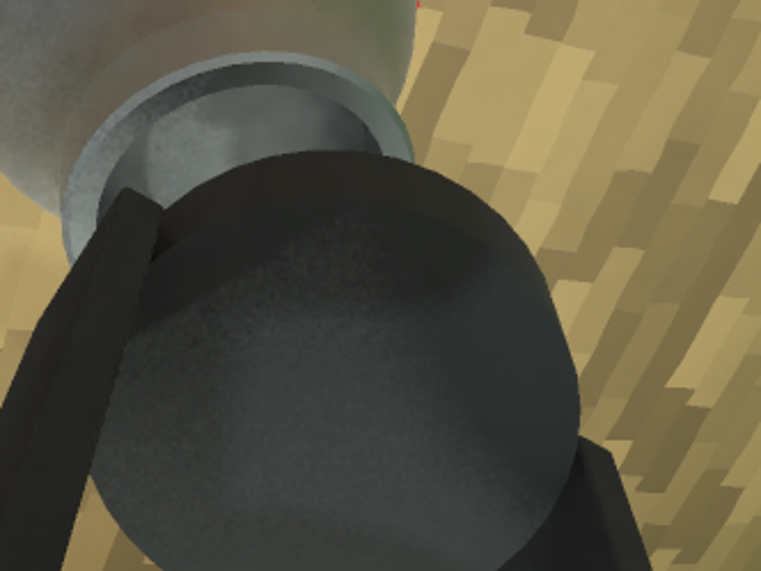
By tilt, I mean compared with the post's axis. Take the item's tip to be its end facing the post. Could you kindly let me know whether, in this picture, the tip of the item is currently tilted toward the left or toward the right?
The tip is tilted toward the right.
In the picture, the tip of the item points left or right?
right
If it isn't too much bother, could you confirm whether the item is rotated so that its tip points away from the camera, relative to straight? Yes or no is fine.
Yes
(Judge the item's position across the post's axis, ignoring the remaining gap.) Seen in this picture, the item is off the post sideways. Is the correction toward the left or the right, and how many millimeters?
Toward the left, 3.8 mm
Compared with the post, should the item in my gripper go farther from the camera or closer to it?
It should go closer to the camera.
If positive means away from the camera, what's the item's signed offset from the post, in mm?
+3.8 mm
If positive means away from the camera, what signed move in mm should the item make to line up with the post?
-3.8 mm
